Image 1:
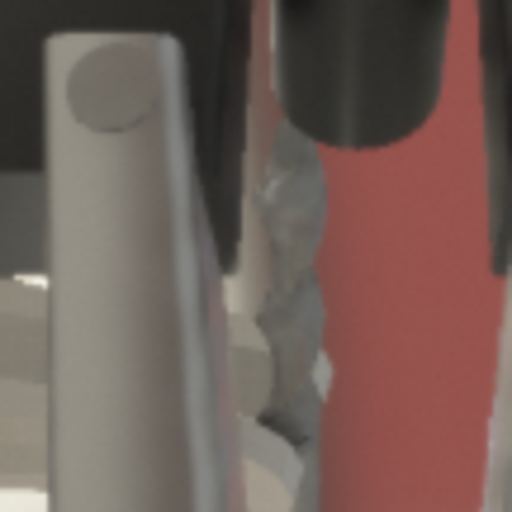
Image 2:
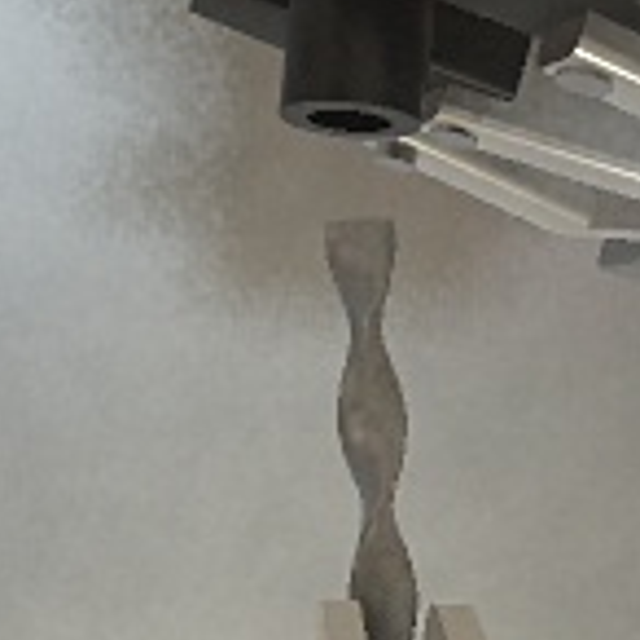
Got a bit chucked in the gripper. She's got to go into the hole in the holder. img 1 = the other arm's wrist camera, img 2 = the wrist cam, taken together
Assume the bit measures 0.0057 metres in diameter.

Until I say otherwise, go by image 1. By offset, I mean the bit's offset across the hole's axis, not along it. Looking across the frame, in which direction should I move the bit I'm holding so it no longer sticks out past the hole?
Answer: To the right.

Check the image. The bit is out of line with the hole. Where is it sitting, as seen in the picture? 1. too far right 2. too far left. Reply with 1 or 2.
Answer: 2

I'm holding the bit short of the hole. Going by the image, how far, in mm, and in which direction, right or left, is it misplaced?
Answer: 4.8 mm, left

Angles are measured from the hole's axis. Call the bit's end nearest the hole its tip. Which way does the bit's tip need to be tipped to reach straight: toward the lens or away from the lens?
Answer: Toward the lens, by 11°.
